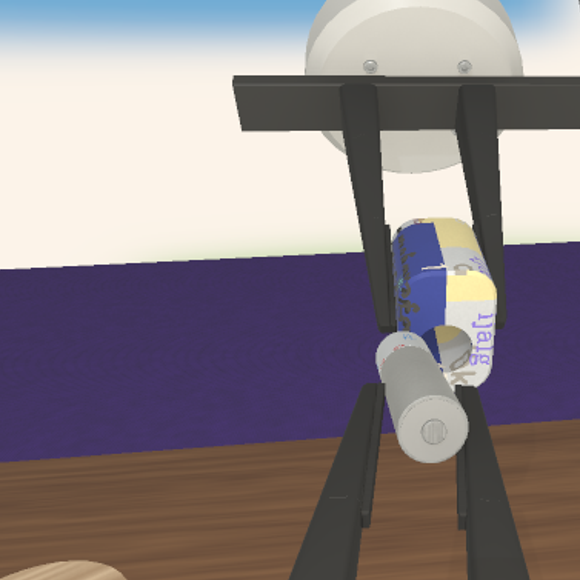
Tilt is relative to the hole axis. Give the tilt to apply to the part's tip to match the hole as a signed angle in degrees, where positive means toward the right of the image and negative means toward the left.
+6°

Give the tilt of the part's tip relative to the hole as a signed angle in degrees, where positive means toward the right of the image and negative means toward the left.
-6°

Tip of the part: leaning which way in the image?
Left

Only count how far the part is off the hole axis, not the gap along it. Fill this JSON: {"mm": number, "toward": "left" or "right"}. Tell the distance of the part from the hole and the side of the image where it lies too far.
{"mm": 11.4, "toward": "left"}

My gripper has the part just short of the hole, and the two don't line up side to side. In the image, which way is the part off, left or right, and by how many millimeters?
Left, 11.4 mm

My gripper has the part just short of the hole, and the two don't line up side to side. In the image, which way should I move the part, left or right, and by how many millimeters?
Right, 11.4 mm

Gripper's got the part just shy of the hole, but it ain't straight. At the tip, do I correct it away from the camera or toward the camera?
Toward

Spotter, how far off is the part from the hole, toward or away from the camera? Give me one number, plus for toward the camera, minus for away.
+1.8 mm

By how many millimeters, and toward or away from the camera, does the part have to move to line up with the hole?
1.8 mm away from the camera.

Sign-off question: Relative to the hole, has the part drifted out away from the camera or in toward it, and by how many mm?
In toward the camera, 1.8 mm
